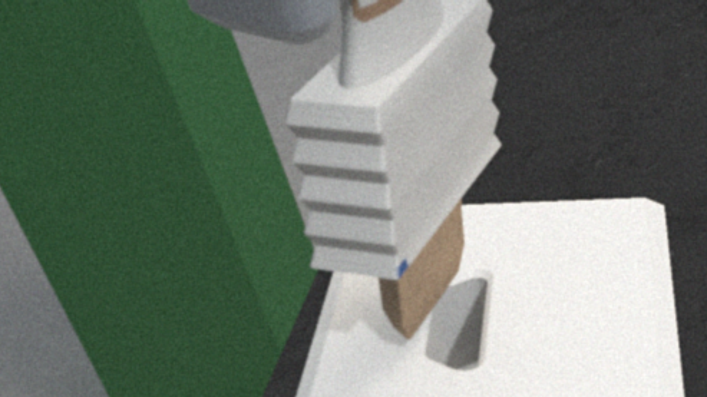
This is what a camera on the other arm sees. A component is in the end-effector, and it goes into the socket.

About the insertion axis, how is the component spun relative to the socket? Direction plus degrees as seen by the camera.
CW 17°
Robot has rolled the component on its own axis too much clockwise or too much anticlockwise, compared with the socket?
clockwise
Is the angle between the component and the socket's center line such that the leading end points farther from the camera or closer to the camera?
Farther
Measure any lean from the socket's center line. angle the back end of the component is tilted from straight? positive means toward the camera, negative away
+2°
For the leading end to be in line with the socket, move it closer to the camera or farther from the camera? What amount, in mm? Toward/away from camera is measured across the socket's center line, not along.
Closer, 0.4 mm
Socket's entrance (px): (455, 317)
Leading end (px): (422, 302)
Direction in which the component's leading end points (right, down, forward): [0.11, 0.78, 0.61]
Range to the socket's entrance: 13.2 cm
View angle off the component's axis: 57 degrees
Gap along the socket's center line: 1.9 mm
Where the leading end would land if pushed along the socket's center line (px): (424, 318)
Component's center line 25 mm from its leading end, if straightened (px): (397, 63)
